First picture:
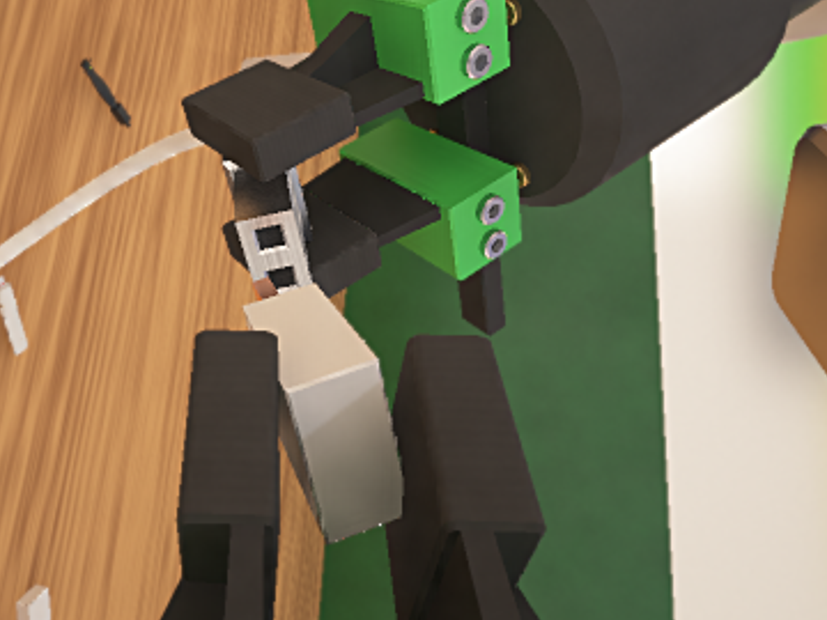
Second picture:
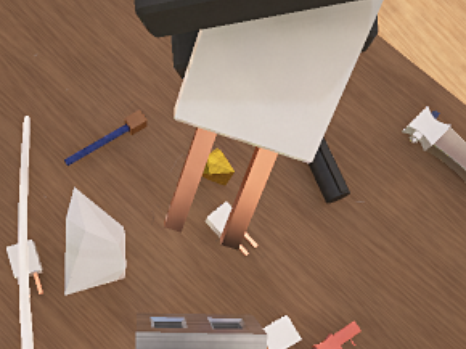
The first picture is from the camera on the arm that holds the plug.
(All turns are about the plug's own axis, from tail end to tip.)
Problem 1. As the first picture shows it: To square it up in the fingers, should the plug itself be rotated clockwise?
Yes
